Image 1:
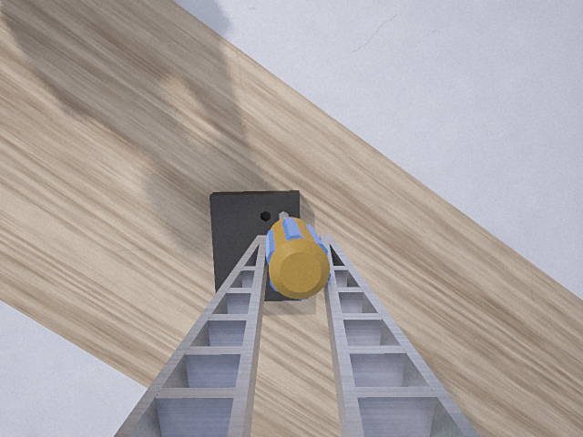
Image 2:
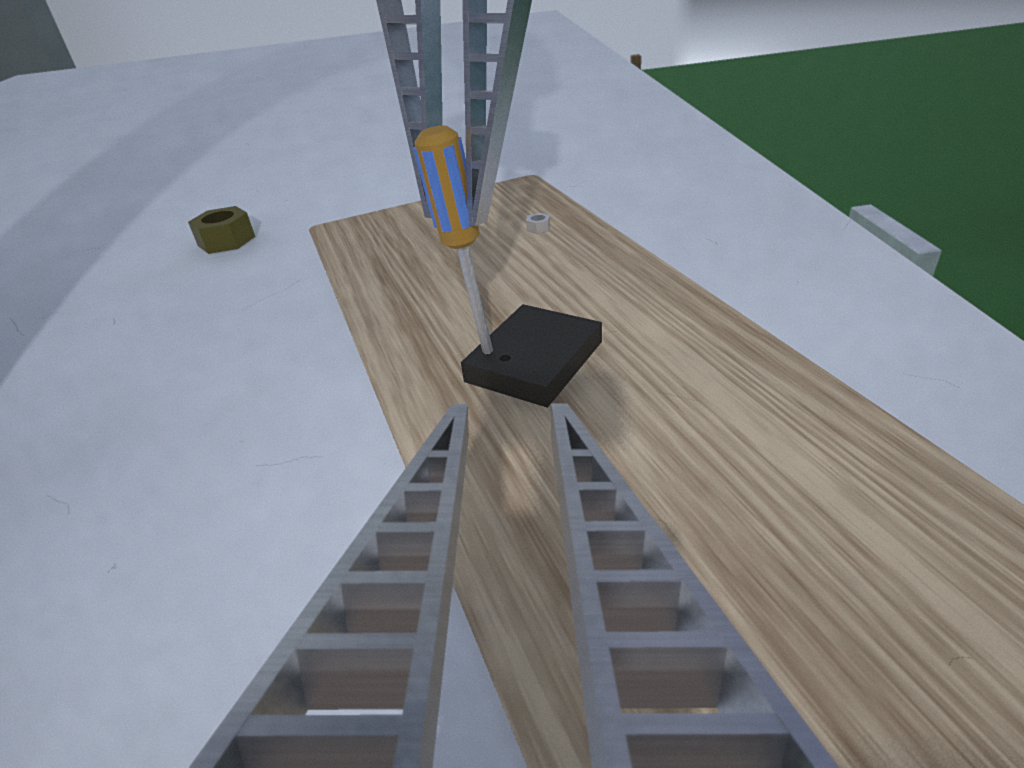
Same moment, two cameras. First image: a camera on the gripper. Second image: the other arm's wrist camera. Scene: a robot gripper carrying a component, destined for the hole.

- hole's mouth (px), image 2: (505,358)
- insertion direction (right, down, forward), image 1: [0.00, -0.21, 0.98]
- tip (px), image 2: (487,351)
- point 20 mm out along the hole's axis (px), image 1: (263,224)
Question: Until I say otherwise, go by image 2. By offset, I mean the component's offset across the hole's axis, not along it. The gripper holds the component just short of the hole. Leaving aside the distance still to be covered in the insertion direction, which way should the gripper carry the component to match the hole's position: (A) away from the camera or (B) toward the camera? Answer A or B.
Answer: B
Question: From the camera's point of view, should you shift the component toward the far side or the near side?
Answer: The near side
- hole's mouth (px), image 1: (265,216)
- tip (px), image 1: (283,216)
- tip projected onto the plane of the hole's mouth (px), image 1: (283,215)
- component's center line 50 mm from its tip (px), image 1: (288,233)
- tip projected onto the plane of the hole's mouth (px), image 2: (488,353)
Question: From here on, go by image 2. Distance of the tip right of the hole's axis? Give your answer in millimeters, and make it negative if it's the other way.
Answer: -8.0
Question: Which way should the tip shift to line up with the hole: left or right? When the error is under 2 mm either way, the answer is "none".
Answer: right
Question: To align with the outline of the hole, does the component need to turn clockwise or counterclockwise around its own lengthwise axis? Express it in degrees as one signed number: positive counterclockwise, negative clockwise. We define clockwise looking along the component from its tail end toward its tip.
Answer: 0.7
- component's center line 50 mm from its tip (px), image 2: (466,262)
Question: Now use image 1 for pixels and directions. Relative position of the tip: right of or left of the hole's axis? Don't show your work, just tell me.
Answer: right
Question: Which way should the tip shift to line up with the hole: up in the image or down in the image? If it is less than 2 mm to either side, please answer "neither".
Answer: neither
